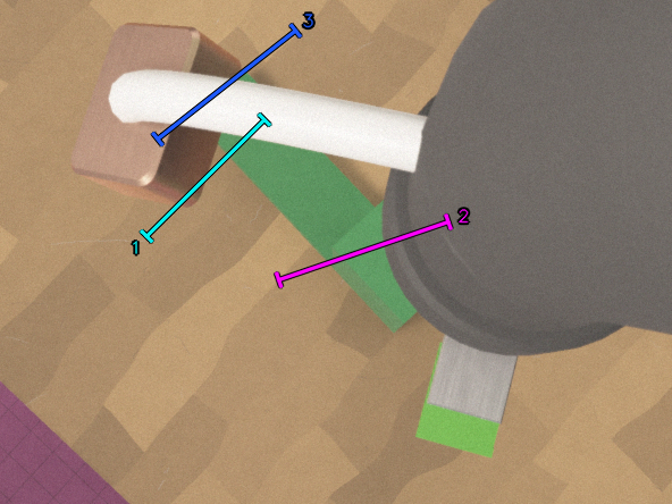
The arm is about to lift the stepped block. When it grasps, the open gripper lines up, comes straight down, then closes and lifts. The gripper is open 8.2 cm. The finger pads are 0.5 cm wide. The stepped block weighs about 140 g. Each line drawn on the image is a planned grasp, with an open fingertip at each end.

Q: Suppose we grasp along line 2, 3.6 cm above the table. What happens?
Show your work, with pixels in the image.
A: Open fingertips: (278, 279) and (448, 221)
Way in: clear.
The fingers overlap it by 3.9 cm from their tips.
Width at the pads: 3.9 cm
Once gripped, the pads press on it about 10° from head-on.
Weight: about 140 g
Center of mass: (364, 240), 0.5 cm horizontally from the middle of where it's gripped
The pads can hold that.
Answer: It's held firmly, and lifts cleanly.
